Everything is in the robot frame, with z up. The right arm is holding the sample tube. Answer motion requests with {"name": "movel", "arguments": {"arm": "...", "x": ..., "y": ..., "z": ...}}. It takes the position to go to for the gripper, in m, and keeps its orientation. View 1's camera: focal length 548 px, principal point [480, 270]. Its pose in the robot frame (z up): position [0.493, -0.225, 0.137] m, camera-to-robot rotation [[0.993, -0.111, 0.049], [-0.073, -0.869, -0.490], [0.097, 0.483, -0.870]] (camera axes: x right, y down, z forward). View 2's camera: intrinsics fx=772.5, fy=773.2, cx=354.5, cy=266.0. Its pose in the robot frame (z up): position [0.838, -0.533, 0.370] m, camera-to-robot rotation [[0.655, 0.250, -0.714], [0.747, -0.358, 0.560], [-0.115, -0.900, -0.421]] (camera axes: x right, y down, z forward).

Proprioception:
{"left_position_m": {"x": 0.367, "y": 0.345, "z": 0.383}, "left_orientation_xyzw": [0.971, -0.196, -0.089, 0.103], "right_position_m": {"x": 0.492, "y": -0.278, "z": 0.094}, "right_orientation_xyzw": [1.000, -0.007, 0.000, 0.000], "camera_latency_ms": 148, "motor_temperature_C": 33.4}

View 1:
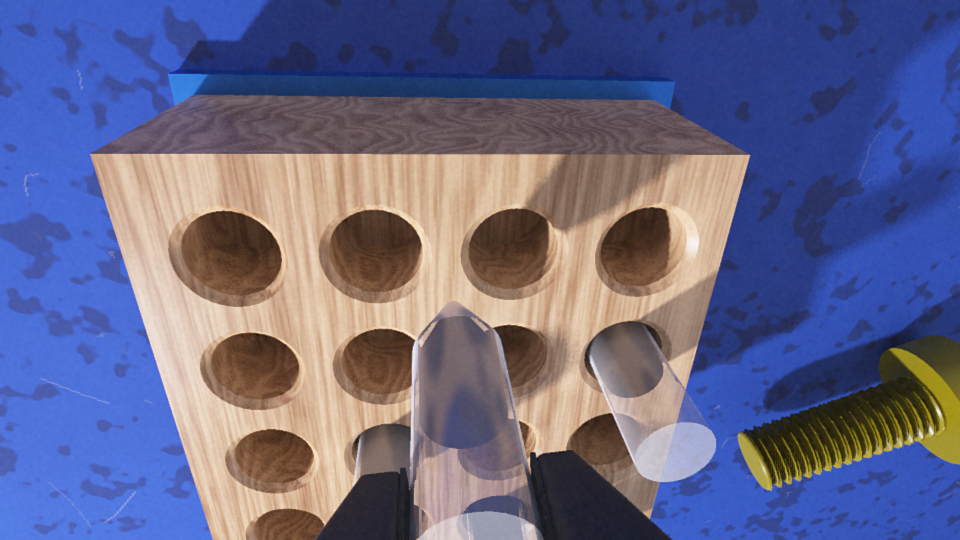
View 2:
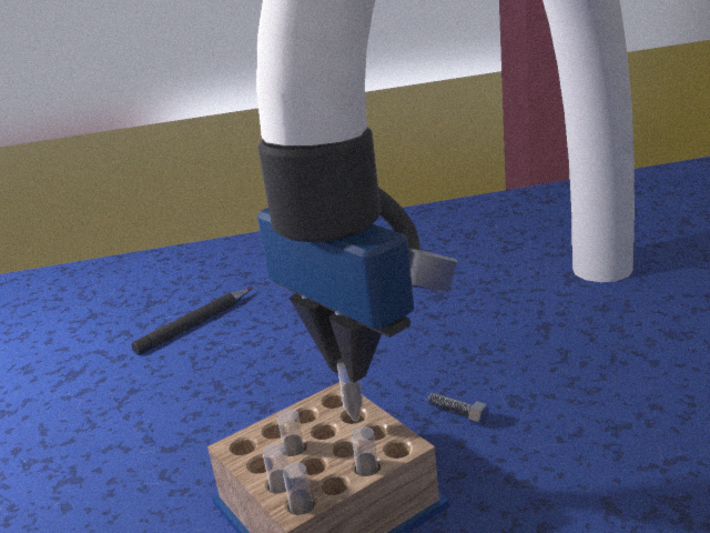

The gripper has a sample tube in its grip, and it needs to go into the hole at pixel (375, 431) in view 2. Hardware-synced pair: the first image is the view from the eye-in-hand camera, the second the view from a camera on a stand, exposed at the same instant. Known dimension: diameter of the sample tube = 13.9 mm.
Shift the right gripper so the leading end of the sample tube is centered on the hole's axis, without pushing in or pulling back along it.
{"name": "movel", "arguments": {"arm": "right", "x": 0.504, "y": -0.272, "z": 0.094}}

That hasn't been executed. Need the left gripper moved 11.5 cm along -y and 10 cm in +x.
{"name": "movel", "arguments": {"arm": "left", "x": 0.467, "y": 0.230, "z": 0.383}}
